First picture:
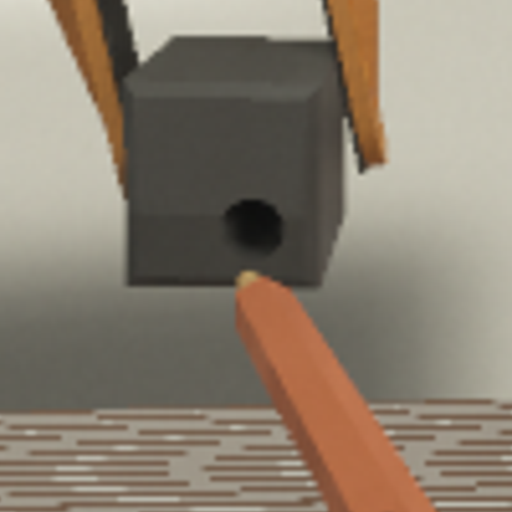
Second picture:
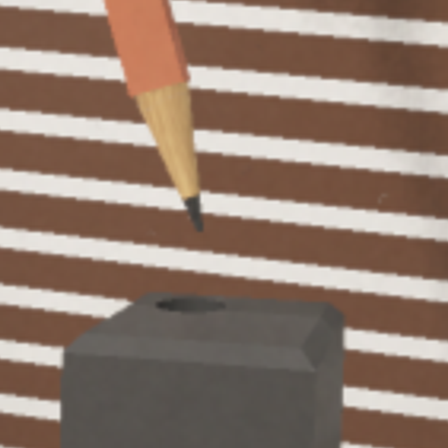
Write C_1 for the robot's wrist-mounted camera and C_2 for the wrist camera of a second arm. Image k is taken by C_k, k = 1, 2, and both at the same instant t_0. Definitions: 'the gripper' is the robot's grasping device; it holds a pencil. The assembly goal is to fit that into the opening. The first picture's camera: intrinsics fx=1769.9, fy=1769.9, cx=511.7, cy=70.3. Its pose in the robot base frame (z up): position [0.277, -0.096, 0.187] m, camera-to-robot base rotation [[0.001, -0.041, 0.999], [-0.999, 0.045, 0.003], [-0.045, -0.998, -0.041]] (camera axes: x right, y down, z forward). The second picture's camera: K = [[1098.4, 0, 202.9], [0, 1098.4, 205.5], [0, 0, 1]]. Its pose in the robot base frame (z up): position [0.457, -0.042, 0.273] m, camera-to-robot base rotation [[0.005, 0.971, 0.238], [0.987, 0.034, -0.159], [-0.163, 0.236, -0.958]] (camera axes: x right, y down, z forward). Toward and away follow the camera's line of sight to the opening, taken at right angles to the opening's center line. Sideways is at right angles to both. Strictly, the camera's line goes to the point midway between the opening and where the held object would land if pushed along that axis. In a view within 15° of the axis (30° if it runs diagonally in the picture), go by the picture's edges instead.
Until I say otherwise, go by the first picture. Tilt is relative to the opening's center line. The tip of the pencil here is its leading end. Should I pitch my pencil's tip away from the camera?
No.
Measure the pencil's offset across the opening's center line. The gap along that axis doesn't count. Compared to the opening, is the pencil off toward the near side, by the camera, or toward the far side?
Toward the far side, 3 mm.
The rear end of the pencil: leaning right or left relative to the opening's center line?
right
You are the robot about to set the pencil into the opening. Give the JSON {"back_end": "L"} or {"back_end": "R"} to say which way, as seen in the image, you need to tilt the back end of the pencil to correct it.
{"back_end": "L"}
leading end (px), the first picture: (242, 271)
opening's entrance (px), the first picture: (252, 229)
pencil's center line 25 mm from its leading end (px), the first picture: (274, 328)
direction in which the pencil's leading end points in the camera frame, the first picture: [-0.28, -0.13, 0.95]
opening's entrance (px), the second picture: (191, 305)
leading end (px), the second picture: (200, 231)
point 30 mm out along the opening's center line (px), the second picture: (195, 29)
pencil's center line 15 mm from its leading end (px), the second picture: (164, 101)
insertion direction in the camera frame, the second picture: [-0.02, 0.99, 0.10]
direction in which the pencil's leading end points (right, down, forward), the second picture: [0.26, 0.96, 0.08]
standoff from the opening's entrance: 8 mm
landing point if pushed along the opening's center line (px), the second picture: (199, 300)
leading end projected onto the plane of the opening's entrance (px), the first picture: (251, 253)
